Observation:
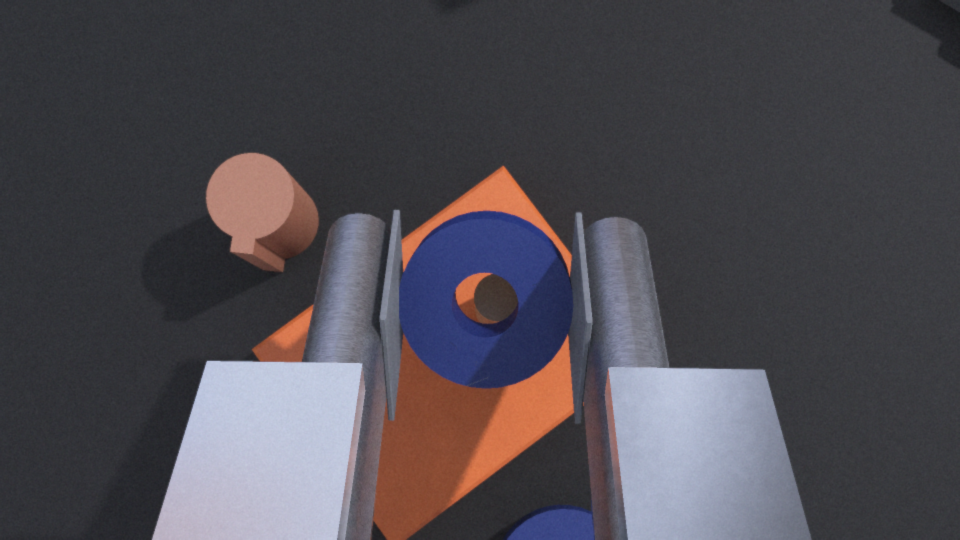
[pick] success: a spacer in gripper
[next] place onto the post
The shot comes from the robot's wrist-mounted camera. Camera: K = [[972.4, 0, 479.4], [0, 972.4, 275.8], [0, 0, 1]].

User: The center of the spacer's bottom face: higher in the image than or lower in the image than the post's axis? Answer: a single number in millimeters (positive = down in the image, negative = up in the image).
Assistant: 0.0

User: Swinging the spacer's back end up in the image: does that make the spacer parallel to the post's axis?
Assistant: Yes

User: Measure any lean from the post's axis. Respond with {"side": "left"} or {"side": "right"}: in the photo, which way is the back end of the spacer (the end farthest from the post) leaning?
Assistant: {"side": "left"}

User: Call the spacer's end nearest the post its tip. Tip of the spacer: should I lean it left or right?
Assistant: Left.
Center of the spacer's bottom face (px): (487, 293)
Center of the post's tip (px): (497, 297)
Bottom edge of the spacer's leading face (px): (489, 372)
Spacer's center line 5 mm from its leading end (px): (486, 300)
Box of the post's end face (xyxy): [473, 273, 522, 321]
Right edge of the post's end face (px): (522, 297)
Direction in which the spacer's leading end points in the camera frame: [0.06, -0.23, 0.97]

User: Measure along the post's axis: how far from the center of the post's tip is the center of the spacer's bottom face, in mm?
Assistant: Can't tell exactly from nearly end-on: probably 0 to 15 mm. A look from the side would help.
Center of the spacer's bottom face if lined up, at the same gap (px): (498, 293)
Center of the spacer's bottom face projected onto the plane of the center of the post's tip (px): (487, 297)
